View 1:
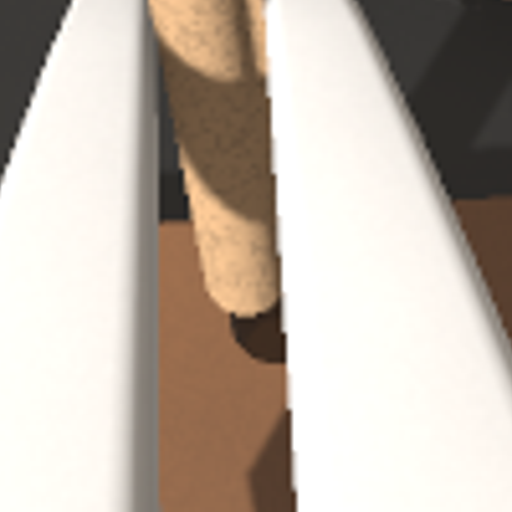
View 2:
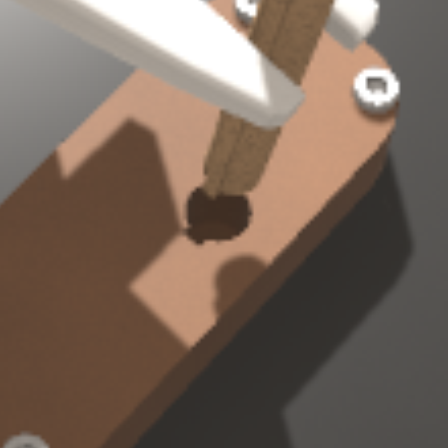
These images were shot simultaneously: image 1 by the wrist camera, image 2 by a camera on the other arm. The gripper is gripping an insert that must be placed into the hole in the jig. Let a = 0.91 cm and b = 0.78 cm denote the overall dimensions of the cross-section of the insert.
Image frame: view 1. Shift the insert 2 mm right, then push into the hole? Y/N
No. Swing the insert's tail end 7° toward the camera, pivoting on its bottom. Then make that move, and push it straight in.
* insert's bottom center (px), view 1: (246, 274)
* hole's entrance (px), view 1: (274, 316)
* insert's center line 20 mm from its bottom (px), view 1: (225, 153)
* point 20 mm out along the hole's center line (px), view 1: (257, 227)
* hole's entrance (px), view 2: (218, 211)
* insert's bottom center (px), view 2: (233, 167)
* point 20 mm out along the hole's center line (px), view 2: (227, 138)
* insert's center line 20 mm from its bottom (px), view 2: (258, 101)
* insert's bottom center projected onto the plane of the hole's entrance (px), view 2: (228, 202)
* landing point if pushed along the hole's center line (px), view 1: (255, 315)
